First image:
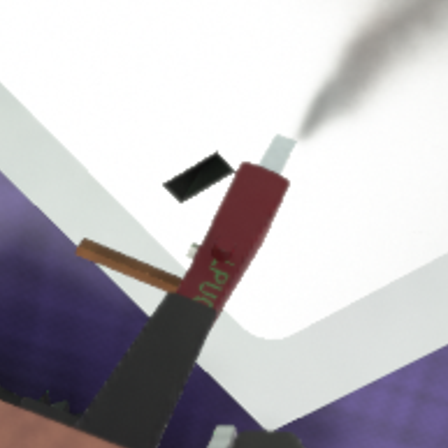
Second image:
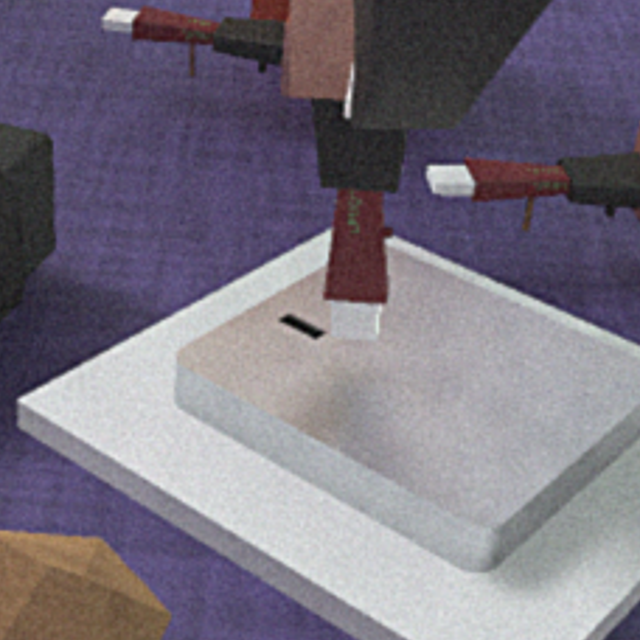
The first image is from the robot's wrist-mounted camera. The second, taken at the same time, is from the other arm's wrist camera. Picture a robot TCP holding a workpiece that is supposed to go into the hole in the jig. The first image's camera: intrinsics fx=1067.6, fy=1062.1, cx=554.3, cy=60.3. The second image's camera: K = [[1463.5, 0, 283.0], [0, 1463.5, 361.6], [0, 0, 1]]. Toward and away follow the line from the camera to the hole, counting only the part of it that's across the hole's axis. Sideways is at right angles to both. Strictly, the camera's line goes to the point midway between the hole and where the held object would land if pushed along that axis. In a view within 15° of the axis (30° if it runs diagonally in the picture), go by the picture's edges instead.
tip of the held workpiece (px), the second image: [354, 335]
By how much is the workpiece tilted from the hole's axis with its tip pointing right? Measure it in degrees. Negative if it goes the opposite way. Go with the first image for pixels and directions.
1
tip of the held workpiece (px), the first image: [275, 161]
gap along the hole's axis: 4 mm
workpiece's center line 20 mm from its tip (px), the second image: [358, 226]
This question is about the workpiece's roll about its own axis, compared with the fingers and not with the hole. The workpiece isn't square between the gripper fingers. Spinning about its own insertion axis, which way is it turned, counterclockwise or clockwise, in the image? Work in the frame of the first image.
clockwise
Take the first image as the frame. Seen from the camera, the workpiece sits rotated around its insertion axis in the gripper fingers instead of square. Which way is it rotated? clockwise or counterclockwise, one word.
clockwise
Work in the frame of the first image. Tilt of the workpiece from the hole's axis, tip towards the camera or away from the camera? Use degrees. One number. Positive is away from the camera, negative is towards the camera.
-4
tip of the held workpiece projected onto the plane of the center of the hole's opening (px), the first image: [287, 140]
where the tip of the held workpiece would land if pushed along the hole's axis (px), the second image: [352, 357]
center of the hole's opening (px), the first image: [198, 178]
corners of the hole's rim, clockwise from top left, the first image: [165, 185], [216, 153], [232, 170], [181, 201]
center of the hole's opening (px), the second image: [302, 326]
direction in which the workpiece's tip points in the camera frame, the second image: [0.00, 0.84, 0.54]
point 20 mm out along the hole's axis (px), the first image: [128, 290]
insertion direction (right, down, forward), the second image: [-0.07, 0.83, 0.56]
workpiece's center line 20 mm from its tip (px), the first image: [206, 287]
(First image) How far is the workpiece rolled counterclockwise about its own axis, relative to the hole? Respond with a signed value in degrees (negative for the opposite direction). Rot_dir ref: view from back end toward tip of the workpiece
30
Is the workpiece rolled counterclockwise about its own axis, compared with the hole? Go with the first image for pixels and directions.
yes
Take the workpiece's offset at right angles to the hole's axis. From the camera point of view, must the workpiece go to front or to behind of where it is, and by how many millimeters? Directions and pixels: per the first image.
To behind, 10 mm
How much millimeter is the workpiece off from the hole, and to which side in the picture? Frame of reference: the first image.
6 mm to the right
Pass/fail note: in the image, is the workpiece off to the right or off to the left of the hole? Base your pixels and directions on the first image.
Off to the right
